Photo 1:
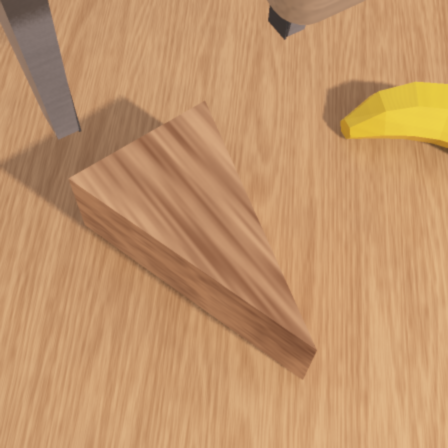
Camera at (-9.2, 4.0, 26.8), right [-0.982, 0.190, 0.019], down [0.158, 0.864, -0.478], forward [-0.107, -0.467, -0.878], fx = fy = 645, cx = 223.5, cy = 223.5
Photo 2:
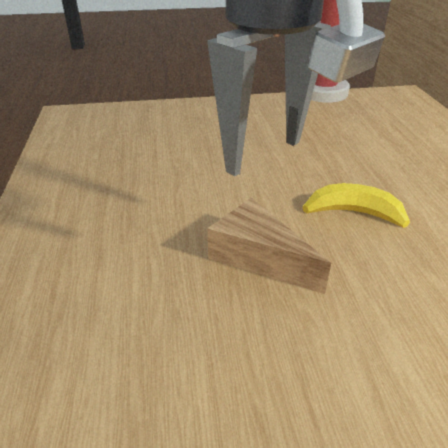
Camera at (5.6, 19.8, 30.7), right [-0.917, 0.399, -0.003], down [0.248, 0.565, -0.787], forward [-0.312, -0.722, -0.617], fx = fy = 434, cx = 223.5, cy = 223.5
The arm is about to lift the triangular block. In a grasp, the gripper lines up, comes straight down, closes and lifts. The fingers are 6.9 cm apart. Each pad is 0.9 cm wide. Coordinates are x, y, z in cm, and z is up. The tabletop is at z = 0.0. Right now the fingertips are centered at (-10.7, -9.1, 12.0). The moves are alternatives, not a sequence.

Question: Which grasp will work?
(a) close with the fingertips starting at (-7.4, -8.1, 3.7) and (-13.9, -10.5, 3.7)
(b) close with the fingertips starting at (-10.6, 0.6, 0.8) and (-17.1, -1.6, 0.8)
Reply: (a)

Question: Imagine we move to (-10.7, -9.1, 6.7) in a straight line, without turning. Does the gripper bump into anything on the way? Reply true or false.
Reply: false

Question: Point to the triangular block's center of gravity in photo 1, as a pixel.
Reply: (193, 224)

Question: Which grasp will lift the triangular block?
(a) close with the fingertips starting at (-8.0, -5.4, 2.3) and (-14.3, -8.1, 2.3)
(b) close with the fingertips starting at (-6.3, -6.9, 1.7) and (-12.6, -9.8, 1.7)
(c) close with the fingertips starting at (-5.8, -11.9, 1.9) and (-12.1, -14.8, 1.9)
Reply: (a)

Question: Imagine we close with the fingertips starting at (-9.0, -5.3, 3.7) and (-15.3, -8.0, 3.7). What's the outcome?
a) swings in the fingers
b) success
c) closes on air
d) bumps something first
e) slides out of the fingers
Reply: b

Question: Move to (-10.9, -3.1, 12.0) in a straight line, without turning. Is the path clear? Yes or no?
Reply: Yes

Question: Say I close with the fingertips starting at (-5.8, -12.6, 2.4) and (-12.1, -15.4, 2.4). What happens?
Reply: The fingers miss it, and close on air.
